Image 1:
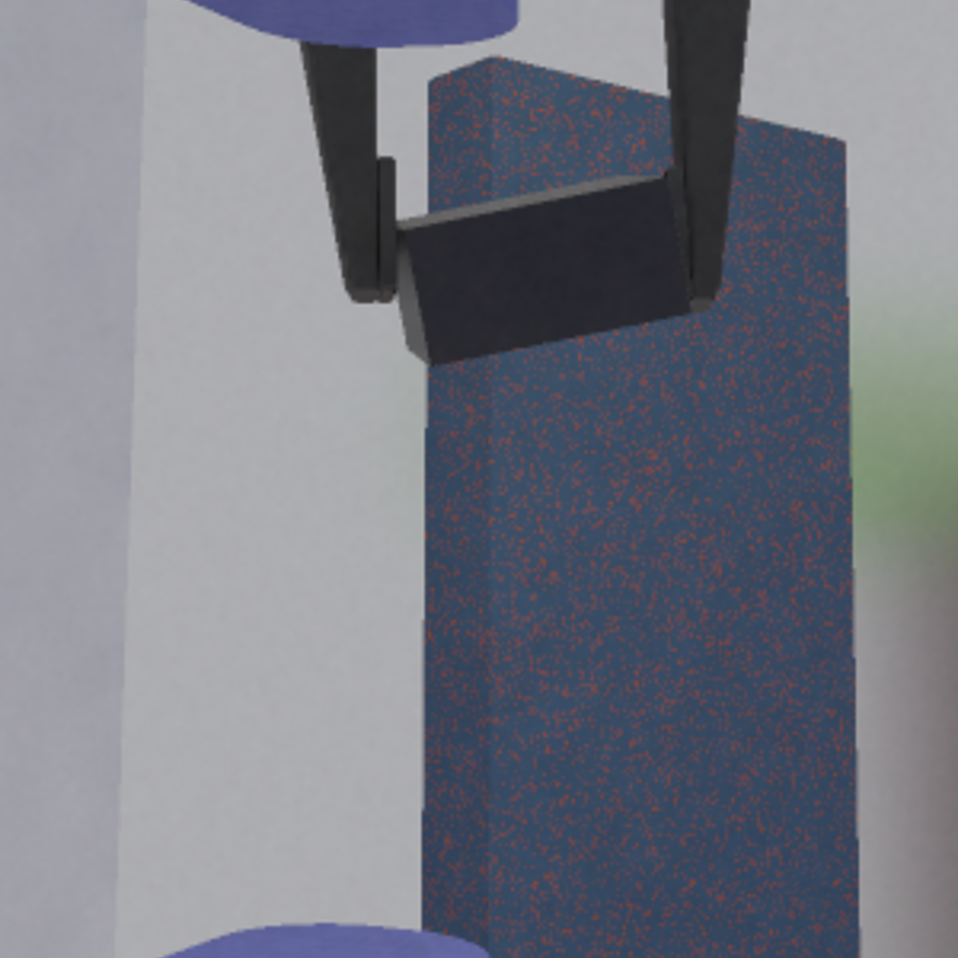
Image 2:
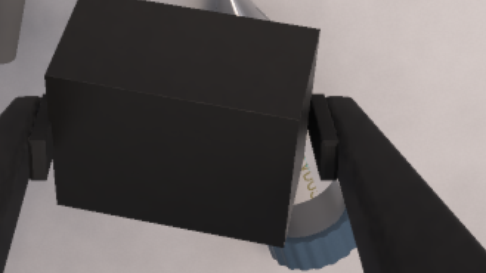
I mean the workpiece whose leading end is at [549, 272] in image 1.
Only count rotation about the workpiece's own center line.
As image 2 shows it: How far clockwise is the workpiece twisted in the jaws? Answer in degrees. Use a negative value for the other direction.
13
